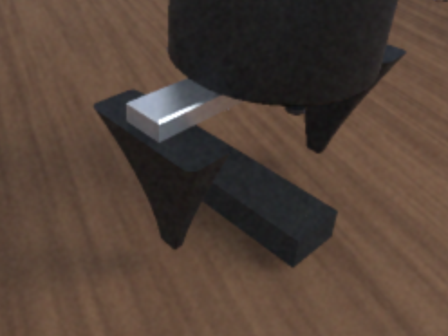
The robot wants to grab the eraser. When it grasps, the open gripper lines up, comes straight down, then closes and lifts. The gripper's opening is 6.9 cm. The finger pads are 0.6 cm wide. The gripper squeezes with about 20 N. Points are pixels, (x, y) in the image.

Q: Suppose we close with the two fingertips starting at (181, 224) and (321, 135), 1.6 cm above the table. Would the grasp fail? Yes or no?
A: Yes
